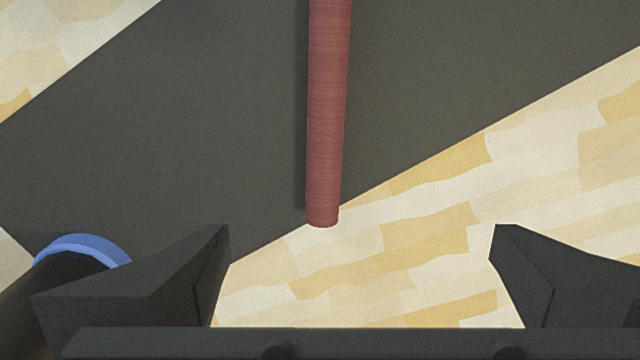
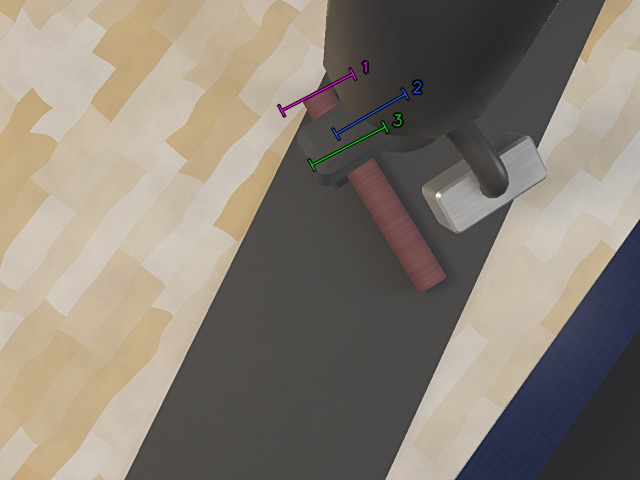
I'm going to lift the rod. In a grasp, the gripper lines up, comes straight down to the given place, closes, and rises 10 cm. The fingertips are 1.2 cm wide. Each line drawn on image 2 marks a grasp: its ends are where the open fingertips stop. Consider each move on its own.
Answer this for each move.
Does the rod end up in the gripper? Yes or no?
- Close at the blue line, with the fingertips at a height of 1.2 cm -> No
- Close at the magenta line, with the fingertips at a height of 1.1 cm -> Yes
